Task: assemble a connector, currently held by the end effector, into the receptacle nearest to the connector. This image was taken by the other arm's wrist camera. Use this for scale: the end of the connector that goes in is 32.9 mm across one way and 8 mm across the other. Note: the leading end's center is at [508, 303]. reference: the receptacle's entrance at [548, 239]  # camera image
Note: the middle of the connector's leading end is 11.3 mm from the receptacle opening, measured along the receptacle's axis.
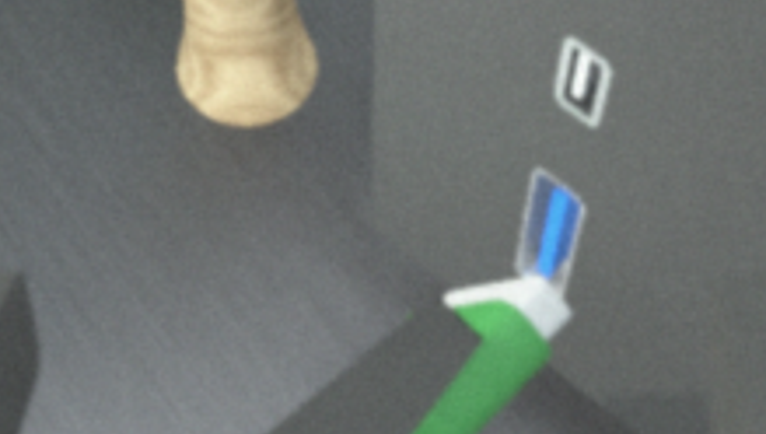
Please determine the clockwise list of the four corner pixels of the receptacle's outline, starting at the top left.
[537, 168], [582, 202], [557, 303], [517, 272]
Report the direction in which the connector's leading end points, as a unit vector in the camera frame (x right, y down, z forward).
[0.66, -0.69, 0.30]
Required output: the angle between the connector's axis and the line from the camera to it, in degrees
67°
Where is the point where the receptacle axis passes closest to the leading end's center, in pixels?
[501, 288]
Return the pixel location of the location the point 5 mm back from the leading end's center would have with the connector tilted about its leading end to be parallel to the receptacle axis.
[487, 324]
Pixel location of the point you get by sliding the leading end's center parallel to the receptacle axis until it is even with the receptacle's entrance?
[554, 254]
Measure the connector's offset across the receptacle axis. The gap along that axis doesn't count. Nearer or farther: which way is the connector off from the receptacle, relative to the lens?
Farther
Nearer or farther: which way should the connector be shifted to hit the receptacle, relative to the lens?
Nearer
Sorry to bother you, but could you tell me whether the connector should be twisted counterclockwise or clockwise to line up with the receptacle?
Counterclockwise
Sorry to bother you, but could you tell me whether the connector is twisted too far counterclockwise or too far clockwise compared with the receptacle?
Clockwise
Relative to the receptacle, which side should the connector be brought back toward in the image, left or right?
Left
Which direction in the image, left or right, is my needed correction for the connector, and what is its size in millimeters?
Left, 2.3 mm
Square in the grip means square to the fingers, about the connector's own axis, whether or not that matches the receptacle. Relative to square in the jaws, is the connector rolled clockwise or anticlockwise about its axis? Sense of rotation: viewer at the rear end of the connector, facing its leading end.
clockwise
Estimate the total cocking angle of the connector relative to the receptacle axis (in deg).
1°
